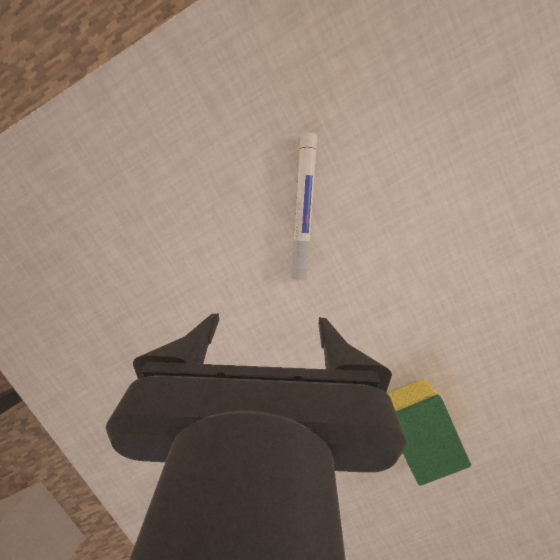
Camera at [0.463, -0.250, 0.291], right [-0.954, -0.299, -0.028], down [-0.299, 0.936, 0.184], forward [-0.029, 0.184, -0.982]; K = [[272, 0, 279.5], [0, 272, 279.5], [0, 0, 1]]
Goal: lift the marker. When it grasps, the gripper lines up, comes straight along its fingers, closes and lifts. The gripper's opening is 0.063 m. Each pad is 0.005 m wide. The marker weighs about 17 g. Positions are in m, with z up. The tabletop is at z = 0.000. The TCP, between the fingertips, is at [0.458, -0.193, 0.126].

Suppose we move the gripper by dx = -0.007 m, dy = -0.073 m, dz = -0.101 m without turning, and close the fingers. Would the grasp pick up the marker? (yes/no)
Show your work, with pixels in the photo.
Open fingertips: [272, 214] and [339, 216]
Their height above the table: 0.025 m
Way in: clear.
Between the pads: nothing. They close 0.009 m short of it.
Answer: no
